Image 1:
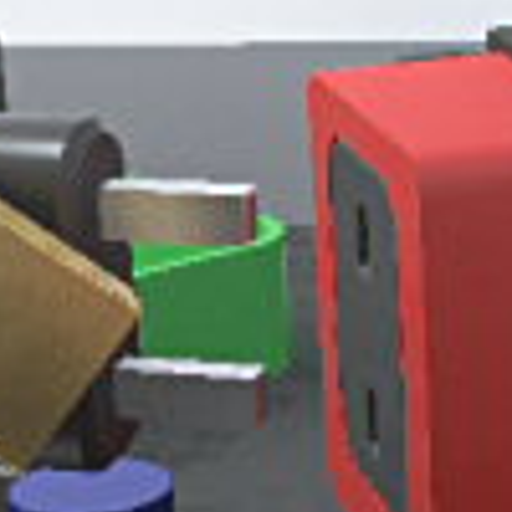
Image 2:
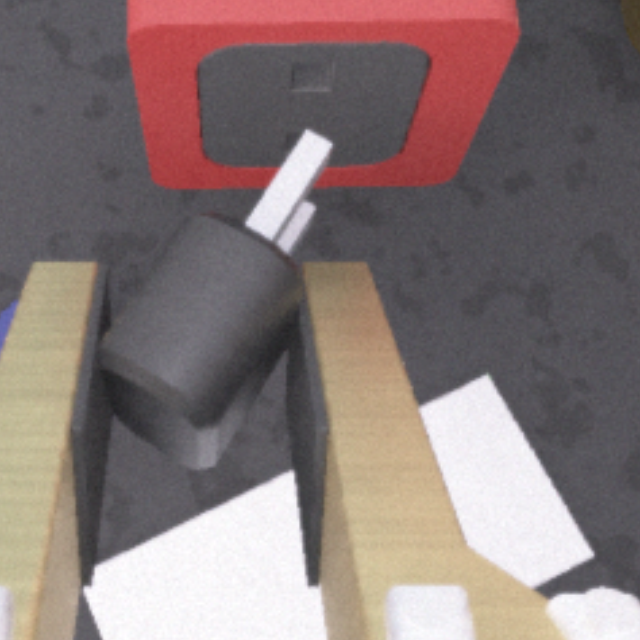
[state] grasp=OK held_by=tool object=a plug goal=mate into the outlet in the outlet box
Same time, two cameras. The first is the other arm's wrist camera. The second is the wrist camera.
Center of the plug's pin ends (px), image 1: [258, 309]
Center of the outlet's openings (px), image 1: [366, 330]
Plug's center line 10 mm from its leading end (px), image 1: [178, 303]
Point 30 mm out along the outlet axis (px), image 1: [114, 361]
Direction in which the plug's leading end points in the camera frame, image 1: [0.94, 0.10, -0.34]
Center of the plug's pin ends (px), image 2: [311, 177]
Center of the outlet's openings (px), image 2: [307, 113]
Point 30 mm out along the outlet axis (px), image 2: [316, 298]
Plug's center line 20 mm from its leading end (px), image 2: [240, 287]
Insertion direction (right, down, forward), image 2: [0.00, -0.92, 0.40]
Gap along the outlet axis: 12.7 mm
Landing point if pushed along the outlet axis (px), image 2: [307, 100]
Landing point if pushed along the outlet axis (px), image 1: [364, 296]
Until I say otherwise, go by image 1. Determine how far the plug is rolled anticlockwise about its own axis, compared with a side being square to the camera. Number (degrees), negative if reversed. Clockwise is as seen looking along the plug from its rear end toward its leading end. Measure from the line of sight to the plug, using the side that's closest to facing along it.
-20
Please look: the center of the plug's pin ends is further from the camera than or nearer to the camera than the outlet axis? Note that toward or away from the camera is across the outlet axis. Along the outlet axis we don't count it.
Nearer
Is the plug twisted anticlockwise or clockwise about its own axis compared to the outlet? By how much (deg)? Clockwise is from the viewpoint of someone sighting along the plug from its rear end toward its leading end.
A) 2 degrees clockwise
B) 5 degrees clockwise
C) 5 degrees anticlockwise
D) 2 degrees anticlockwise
A
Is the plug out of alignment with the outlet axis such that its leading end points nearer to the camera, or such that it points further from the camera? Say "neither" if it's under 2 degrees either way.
Nearer
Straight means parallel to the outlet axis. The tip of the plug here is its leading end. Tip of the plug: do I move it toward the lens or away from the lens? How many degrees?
Away from the lens, 31°
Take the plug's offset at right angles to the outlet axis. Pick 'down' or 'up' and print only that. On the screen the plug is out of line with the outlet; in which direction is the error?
up
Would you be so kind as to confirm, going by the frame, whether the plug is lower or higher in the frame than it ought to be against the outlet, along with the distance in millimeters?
Higher, 4.0 mm
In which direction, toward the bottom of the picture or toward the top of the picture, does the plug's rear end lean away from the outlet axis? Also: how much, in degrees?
10 degrees up
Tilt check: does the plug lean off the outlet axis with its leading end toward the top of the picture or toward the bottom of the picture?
Down
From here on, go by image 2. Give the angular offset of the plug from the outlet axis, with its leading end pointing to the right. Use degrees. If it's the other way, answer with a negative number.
32
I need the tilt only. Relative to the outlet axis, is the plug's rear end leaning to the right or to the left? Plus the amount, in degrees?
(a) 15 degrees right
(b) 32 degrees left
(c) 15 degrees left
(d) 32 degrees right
b
